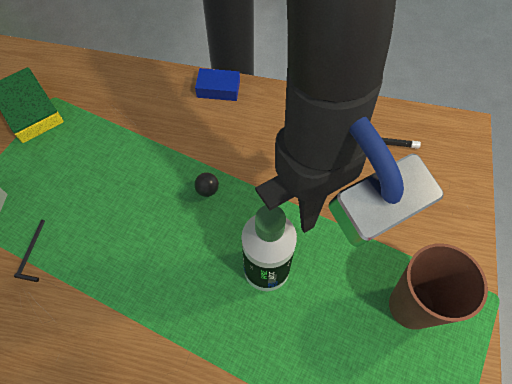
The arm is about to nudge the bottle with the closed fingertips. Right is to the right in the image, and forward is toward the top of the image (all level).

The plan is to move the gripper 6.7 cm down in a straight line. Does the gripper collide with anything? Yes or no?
Yes
